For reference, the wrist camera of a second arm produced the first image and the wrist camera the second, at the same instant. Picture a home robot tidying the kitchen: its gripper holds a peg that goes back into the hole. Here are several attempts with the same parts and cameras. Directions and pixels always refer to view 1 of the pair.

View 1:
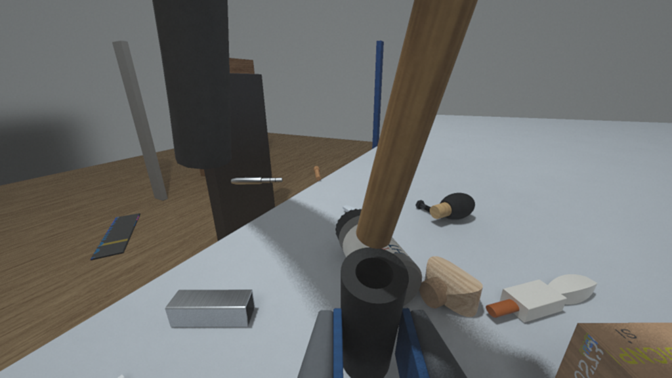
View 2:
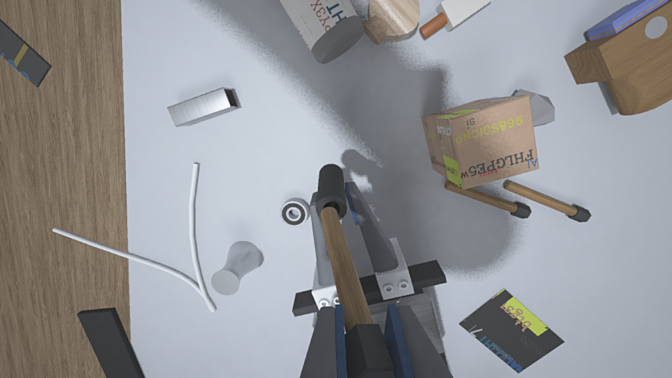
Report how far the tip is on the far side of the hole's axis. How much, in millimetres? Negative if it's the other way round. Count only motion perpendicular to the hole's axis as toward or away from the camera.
2.8
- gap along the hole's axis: 7.3 mm

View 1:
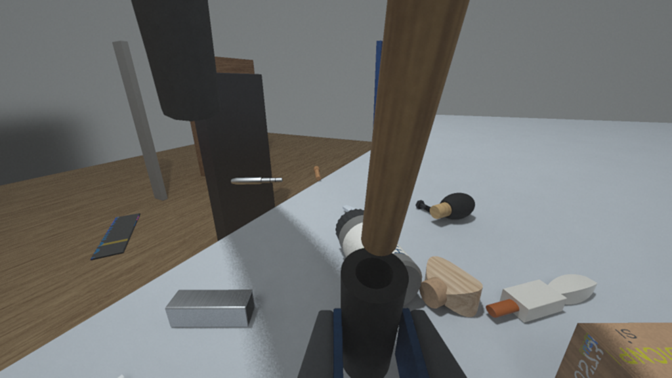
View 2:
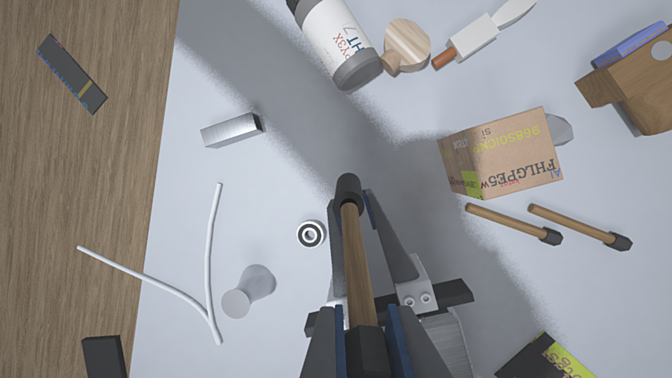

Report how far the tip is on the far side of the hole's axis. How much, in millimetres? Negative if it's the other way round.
1.6
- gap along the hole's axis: 7.5 mm

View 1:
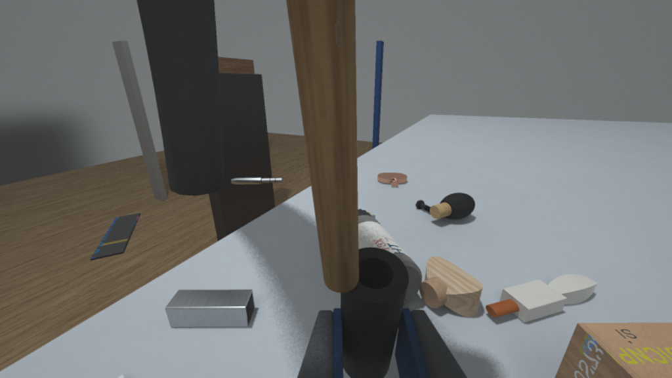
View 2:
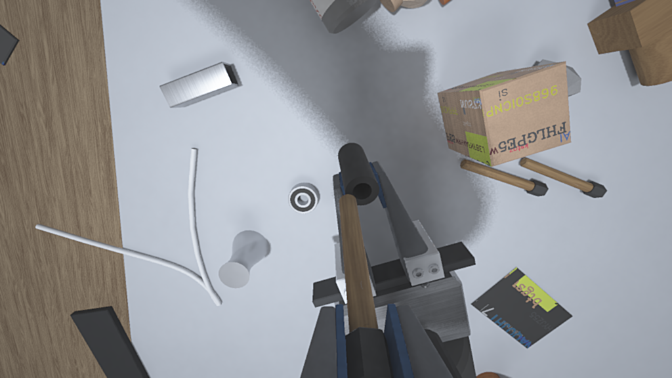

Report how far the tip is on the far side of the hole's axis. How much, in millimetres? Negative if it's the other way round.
-2.8
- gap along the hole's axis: 0.3 mm

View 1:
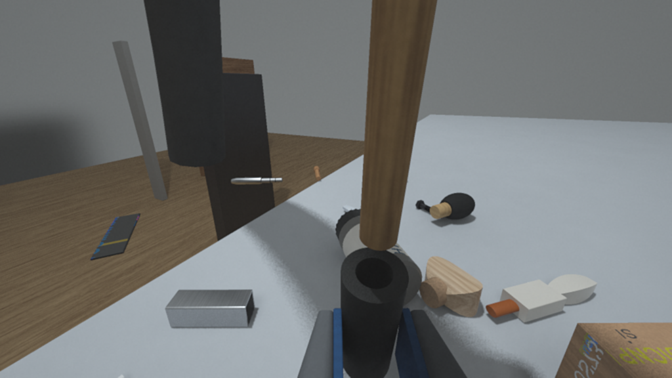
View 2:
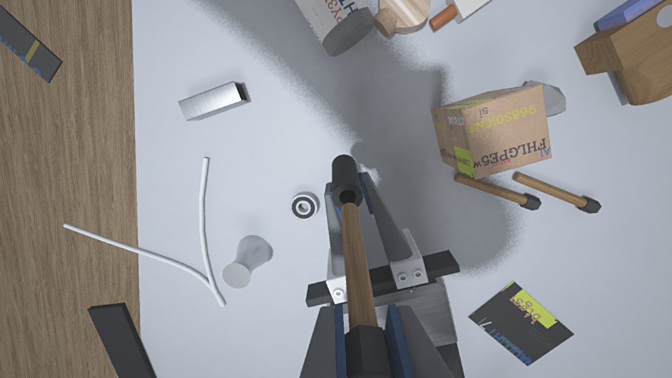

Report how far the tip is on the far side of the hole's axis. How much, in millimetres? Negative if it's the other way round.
0.0
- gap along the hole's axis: 9.8 mm

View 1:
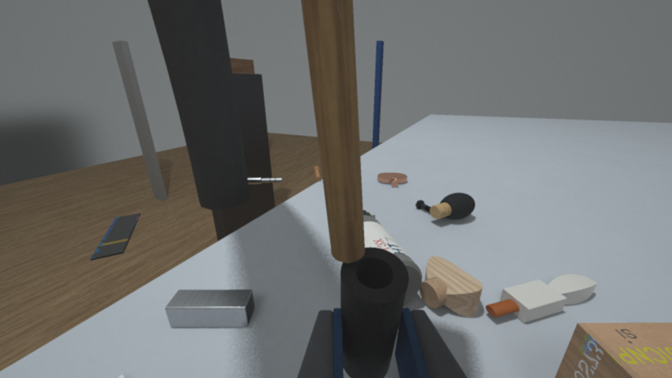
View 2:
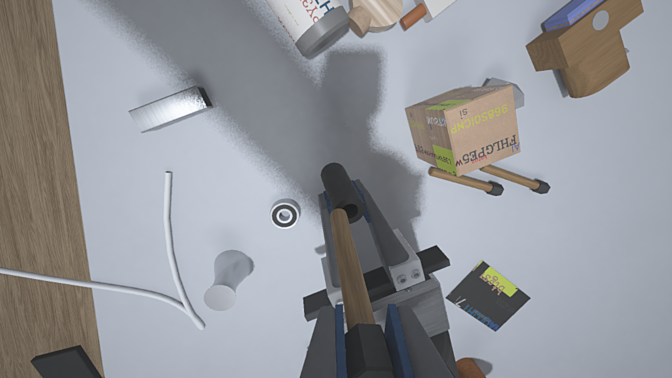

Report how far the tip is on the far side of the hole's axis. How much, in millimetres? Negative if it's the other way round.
1.9
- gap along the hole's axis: 2.8 mm
